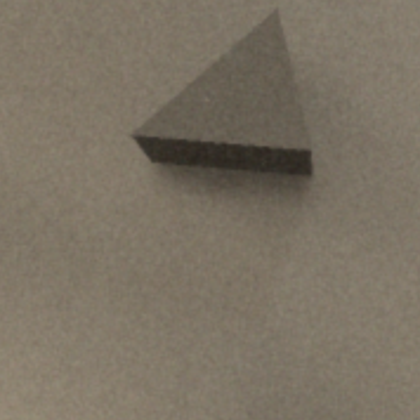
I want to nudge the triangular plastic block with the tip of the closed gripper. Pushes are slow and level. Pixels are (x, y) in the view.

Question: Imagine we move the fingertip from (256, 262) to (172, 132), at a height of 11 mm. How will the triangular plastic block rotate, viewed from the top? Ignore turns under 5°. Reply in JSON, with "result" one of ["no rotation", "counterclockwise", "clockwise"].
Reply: {"result": "clockwise"}
